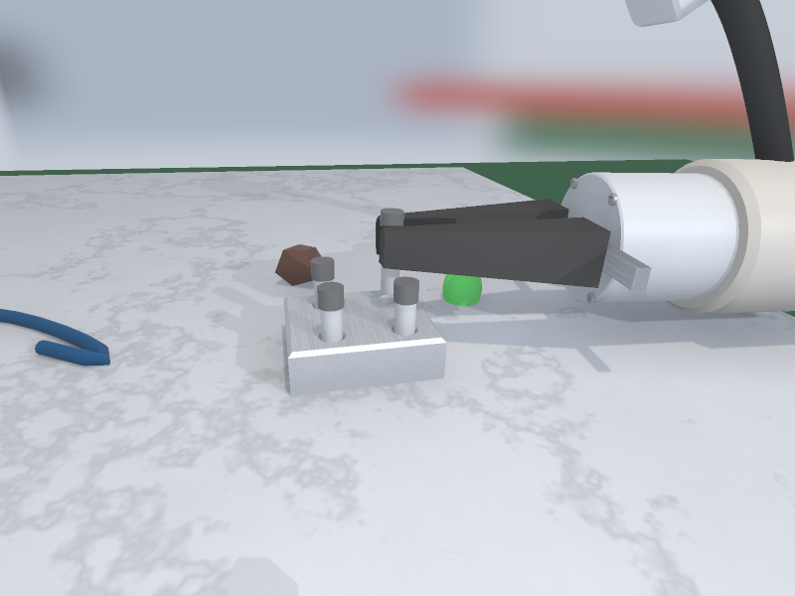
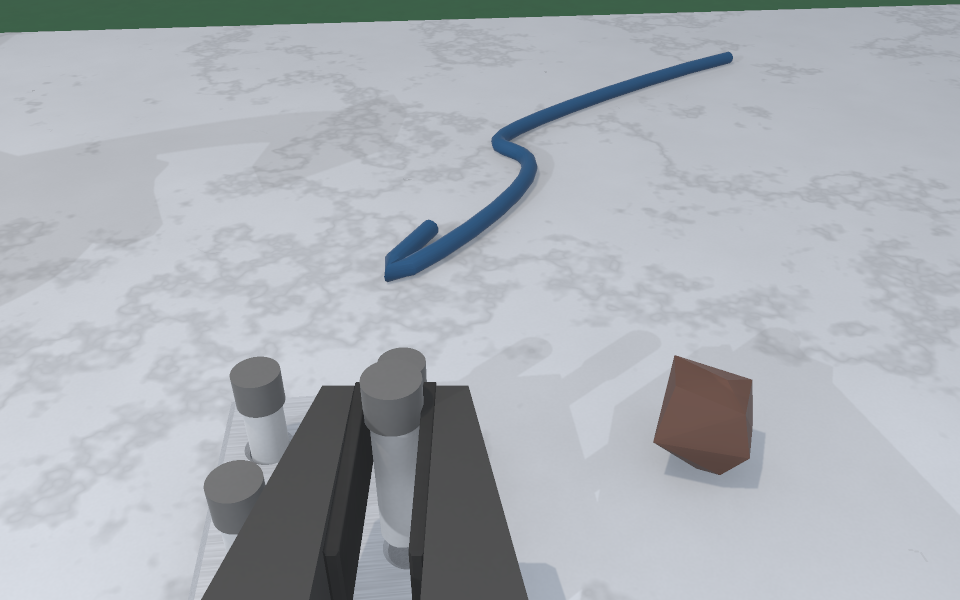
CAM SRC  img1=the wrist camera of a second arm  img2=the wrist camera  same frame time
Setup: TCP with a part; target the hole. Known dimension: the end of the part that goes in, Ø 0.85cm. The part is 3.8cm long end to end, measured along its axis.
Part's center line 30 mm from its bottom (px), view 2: [393, 415]
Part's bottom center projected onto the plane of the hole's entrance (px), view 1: [389, 300]
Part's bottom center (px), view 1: [389, 291]
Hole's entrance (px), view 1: [388, 299]

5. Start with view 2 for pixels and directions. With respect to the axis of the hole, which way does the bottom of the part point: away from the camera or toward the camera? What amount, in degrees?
Away, 1 degree

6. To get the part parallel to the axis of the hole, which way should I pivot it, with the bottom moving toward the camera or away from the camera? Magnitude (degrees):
Toward, 1 degree

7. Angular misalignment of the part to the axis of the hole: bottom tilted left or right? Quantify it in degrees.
0 degrees
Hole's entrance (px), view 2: [411, 545]
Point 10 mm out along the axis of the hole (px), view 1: [389, 279]
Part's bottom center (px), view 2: [403, 531]
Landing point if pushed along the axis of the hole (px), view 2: [404, 547]
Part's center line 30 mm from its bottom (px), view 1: [391, 228]
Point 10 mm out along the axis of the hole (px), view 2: [408, 510]
